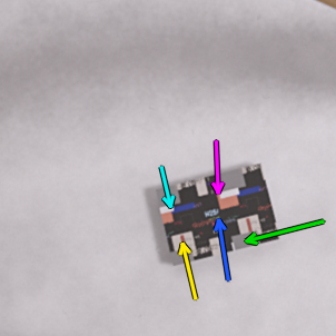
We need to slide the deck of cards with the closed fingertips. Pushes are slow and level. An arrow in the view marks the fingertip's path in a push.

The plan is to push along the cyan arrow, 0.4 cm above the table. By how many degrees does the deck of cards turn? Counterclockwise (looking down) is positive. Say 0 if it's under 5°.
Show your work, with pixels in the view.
The push goes from (161, 167) to (170, 206).
In the view, it goes mostly down.
The center of mass is at (218, 214).
The push's line passes left of the center of mass.
Pushing down, left of the center of mass, turns it counterclockwise.
Answer: 15
